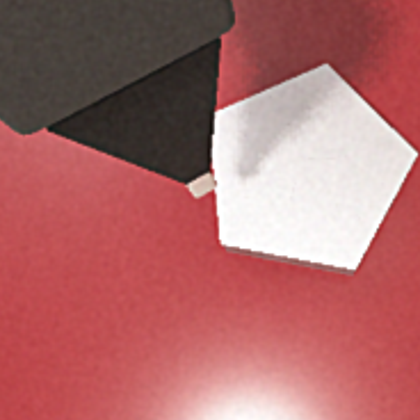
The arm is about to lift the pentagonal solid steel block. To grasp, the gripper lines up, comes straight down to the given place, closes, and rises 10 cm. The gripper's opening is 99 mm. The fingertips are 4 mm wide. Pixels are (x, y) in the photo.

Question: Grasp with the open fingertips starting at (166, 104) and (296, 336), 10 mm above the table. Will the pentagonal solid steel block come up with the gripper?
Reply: No
